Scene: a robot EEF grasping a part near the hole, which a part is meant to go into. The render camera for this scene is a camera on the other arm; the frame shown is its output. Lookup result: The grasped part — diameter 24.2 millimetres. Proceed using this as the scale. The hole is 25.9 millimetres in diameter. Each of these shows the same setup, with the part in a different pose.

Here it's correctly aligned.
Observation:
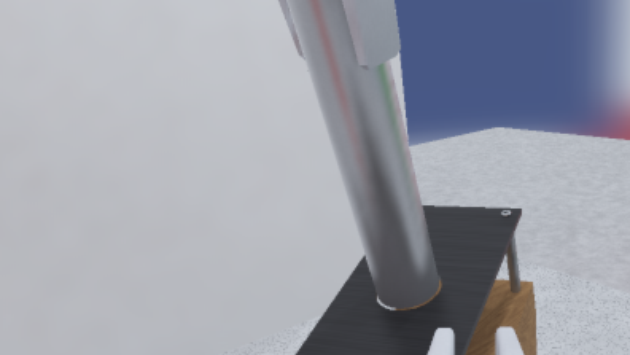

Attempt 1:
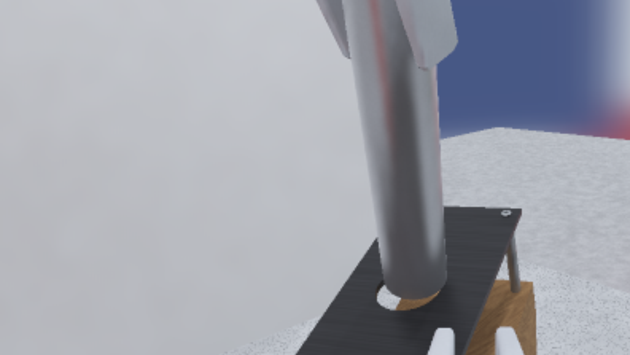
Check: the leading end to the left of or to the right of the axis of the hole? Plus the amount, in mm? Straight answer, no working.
right, 3.7 mm
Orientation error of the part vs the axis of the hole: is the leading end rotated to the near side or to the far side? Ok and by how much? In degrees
far side, 8°
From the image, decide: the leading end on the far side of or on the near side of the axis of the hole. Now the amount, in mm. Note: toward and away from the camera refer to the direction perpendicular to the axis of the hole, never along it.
far side, 2.5 mm
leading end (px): (415, 277)

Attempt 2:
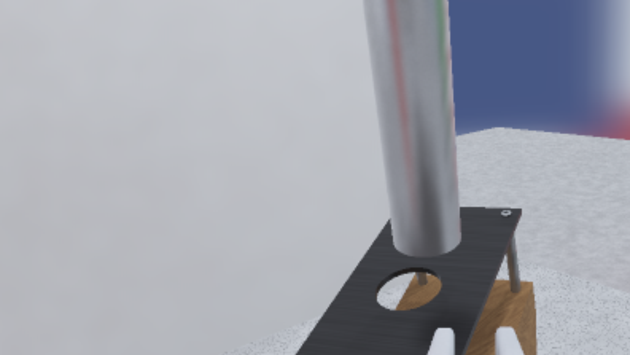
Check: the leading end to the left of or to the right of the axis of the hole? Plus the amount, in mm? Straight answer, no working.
right, 11.1 mm
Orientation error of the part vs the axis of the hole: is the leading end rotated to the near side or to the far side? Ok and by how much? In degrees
near side, 2°
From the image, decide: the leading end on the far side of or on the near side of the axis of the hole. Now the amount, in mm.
near side, 4.3 mm
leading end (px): (427, 238)

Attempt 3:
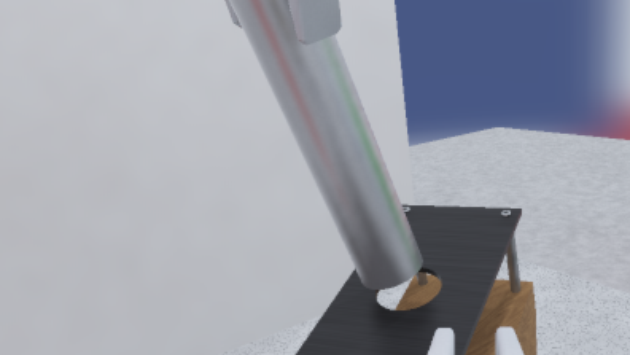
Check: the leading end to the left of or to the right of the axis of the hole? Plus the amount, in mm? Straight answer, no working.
left, 4.1 mm
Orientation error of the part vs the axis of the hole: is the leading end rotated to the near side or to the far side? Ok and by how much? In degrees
near side, 5°
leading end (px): (392, 269)

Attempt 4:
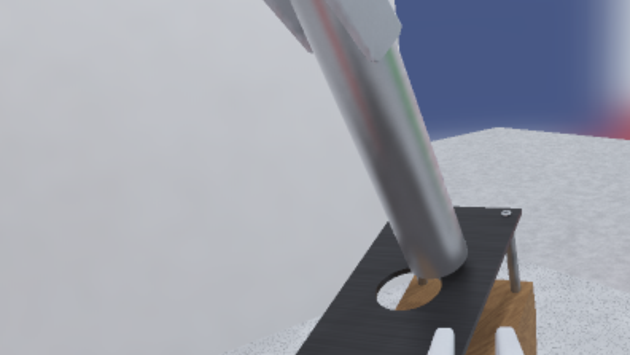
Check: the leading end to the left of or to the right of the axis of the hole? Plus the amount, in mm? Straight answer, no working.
right, 14.1 mm
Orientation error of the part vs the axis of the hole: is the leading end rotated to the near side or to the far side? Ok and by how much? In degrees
far side, 5°
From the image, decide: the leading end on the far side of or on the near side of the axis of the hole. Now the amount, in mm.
far side, 10.3 mm
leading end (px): (438, 257)

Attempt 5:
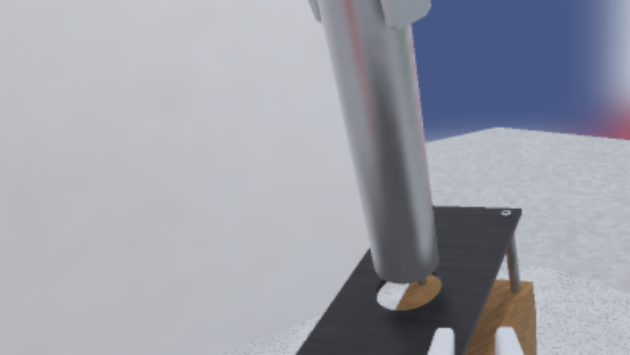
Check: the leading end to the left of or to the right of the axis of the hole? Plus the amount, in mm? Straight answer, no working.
right, 1.8 mm
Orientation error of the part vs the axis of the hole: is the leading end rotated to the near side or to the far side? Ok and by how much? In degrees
far side, 5°
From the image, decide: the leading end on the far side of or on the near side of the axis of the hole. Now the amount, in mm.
far side, 0.6 mm
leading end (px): (406, 262)

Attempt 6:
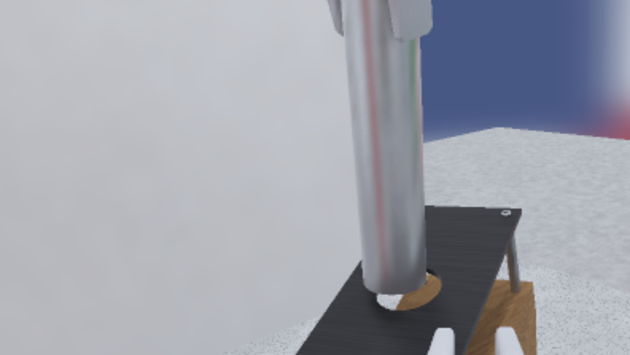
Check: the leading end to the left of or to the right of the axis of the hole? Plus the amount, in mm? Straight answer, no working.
left, 4.0 mm
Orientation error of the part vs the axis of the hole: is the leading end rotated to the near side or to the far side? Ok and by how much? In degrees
near side, 9°
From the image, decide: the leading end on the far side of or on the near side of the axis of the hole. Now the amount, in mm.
far side, 3.0 mm
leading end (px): (395, 279)

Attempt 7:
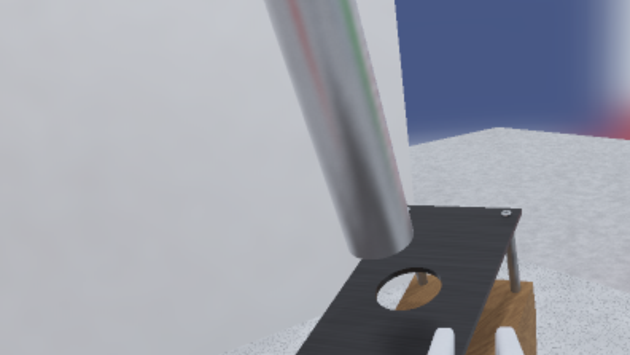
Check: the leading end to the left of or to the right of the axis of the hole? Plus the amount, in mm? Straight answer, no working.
left, 5.1 mm
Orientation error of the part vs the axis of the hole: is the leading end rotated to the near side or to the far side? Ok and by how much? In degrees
far side, 2°
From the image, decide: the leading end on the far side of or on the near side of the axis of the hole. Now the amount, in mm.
near side, 0.5 mm
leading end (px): (380, 238)
